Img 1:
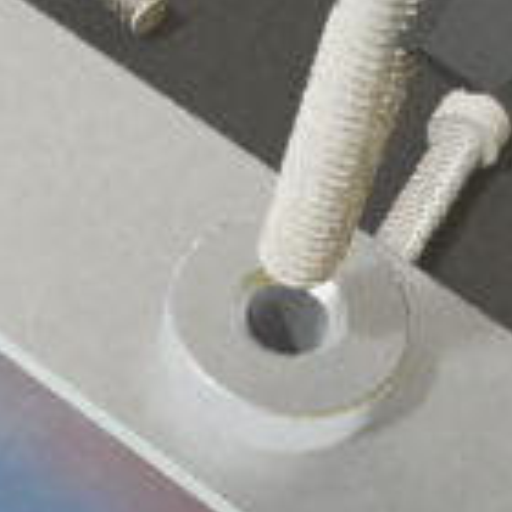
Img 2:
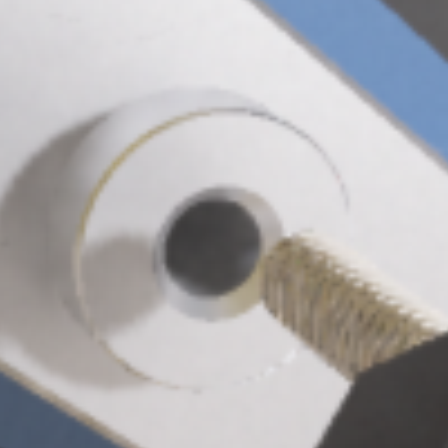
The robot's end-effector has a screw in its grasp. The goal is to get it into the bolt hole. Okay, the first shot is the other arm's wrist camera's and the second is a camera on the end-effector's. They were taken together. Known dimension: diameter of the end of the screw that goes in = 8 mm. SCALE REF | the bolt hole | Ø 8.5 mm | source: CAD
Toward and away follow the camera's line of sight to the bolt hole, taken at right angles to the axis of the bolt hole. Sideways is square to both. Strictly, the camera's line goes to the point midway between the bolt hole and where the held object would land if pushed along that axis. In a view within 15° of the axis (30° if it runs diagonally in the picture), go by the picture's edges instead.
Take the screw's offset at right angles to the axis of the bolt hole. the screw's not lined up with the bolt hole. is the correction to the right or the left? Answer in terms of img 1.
to the right
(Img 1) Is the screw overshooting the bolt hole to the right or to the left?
left
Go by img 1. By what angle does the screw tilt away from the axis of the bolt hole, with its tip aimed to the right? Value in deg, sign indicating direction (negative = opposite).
0
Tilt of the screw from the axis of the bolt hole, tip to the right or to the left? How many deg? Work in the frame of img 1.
0°
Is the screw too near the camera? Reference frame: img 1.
Yes
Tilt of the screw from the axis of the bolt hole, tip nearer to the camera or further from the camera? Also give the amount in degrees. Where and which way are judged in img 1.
0°
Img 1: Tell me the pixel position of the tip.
(299, 256)
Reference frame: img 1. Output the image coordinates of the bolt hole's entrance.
(290, 310)
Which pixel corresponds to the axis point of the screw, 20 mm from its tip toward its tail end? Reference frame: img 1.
(345, 120)
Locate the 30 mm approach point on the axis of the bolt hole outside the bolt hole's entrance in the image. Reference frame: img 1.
(357, 120)
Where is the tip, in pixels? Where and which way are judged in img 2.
(303, 277)
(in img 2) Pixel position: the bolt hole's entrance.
(220, 254)
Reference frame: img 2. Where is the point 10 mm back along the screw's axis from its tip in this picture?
(361, 322)
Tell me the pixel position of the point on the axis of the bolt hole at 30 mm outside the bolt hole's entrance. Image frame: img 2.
(386, 387)
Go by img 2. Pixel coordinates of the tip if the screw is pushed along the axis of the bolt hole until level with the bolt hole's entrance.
(239, 229)
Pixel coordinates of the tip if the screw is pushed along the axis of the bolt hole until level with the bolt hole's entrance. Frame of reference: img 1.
(274, 327)
